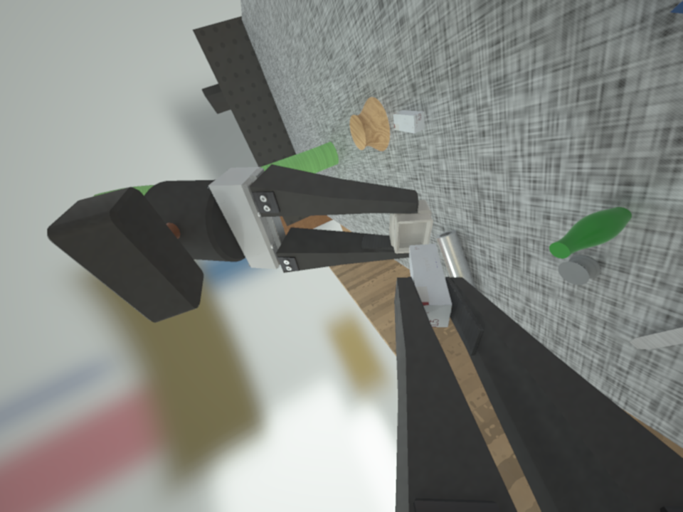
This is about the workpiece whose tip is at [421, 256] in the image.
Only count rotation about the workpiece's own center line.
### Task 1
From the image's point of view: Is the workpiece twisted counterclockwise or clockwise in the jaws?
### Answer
counterclockwise
